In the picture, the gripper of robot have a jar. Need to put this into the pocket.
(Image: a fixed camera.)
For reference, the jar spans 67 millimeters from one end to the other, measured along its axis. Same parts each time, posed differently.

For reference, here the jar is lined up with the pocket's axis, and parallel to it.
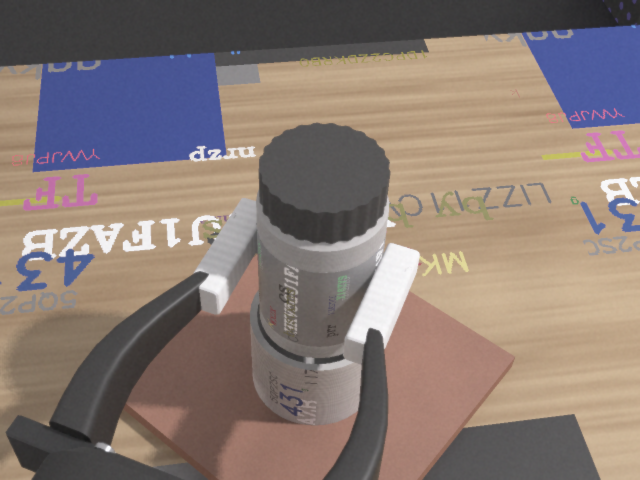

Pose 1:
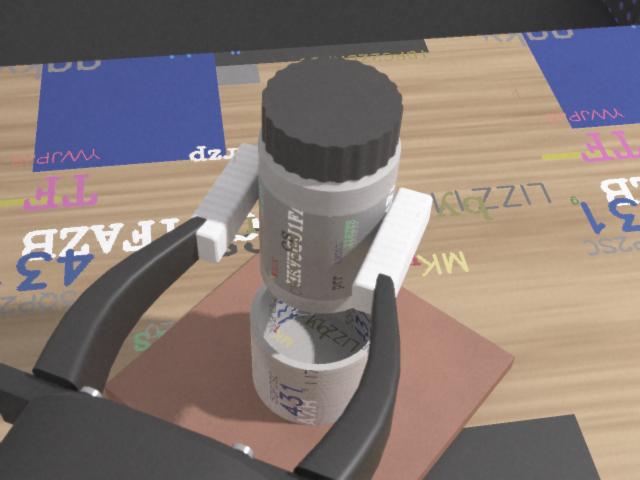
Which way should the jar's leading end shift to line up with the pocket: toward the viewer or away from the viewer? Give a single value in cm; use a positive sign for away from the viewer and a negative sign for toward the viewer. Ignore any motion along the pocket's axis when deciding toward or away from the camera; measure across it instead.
-0.03

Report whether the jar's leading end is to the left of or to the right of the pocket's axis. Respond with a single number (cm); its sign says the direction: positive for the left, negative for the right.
-0.05

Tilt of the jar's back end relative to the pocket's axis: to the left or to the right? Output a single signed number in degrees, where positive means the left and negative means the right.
-1

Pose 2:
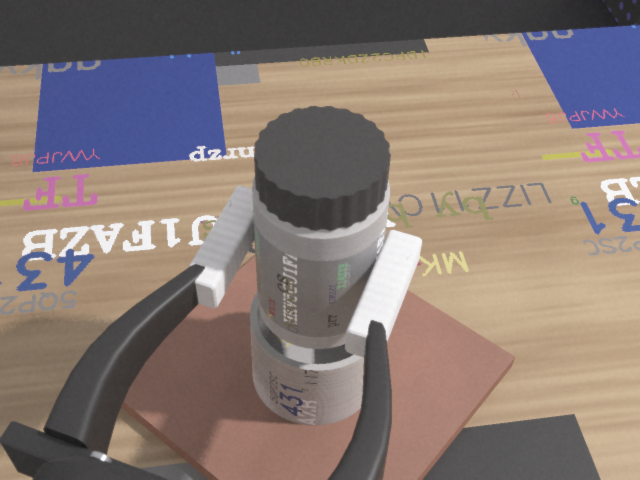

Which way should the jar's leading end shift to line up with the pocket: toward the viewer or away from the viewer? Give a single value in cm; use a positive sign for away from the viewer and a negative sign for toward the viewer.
0.23

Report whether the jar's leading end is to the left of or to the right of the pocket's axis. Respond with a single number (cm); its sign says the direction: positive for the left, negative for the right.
0.01

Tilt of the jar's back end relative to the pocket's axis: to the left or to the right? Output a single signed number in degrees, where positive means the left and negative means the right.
1

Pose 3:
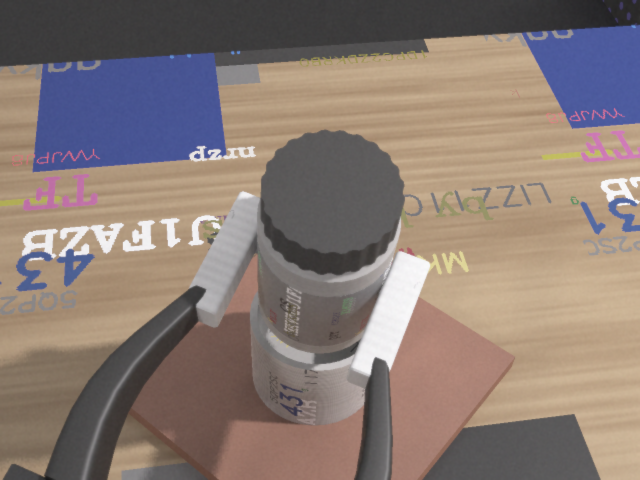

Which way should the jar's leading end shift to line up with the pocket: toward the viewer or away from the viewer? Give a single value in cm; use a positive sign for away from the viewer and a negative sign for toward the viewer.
0.38

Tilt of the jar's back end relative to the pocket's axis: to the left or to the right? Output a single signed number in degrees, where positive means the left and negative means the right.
-2

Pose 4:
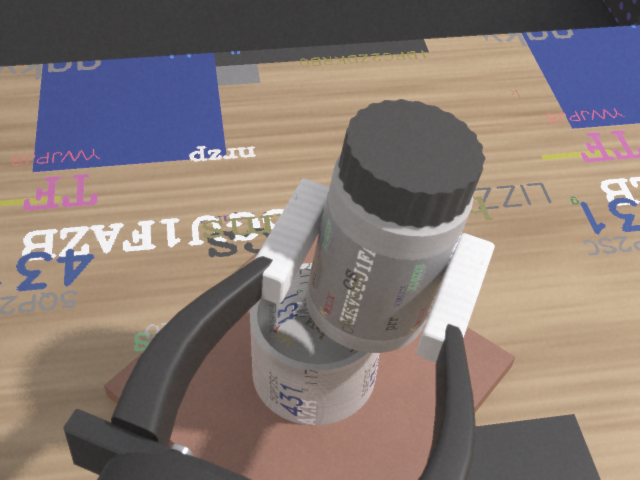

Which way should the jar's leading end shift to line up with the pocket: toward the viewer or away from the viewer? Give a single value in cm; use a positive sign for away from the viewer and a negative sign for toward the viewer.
0.77

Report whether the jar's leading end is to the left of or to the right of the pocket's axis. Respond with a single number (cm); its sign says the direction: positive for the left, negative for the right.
-1.52

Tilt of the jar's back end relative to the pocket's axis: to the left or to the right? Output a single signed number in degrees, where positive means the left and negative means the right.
-7

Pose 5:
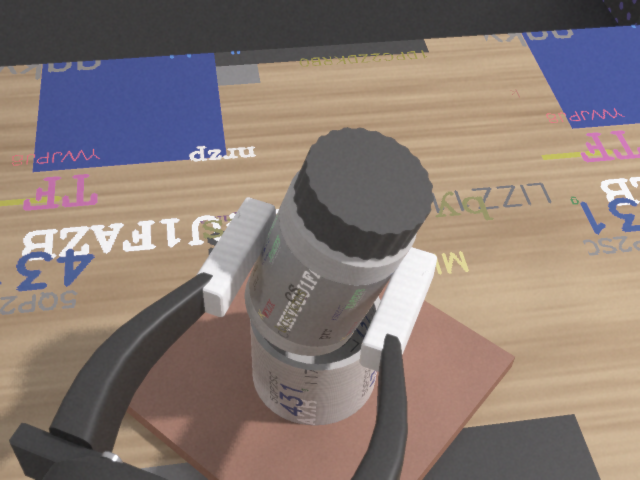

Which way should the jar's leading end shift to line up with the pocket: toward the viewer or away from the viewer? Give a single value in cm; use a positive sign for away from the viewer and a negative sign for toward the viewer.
0.16

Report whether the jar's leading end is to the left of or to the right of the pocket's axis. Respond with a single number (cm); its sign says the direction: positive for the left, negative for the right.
0.56

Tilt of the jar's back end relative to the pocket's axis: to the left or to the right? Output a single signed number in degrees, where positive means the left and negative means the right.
-16

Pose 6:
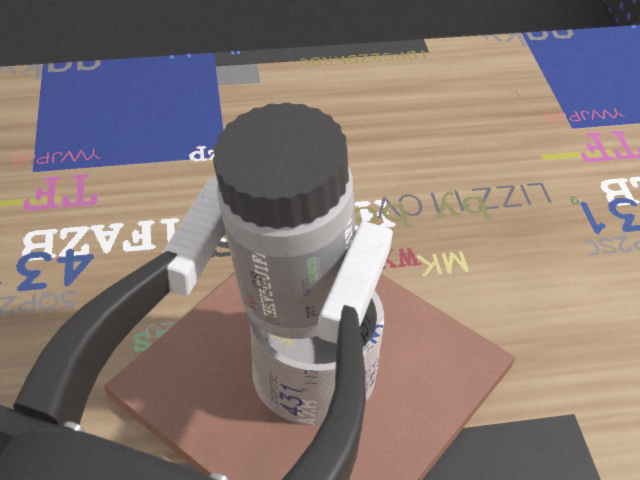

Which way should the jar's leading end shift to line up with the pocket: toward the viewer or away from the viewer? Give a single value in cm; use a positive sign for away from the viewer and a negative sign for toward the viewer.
-0.30

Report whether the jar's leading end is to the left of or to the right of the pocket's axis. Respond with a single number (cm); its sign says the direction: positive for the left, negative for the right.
0.59

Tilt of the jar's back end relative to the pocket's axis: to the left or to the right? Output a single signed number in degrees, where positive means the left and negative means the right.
5

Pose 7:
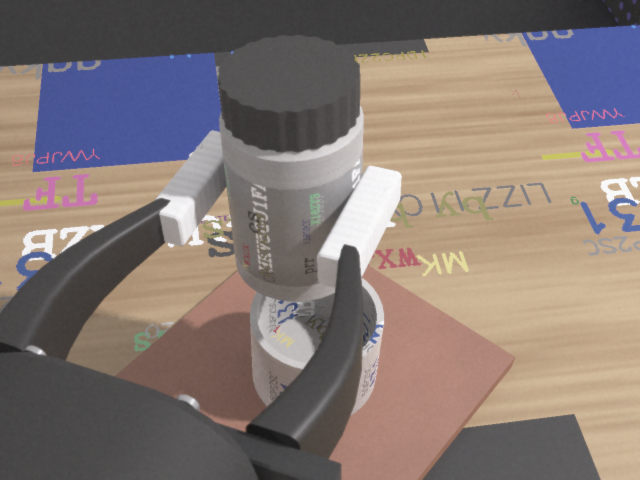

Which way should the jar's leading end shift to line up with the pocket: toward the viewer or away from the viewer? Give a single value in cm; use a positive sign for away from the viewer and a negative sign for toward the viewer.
0.14

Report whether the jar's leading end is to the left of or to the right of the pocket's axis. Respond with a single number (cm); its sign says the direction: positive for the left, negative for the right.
0.65

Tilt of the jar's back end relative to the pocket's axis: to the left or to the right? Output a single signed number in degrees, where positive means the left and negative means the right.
3
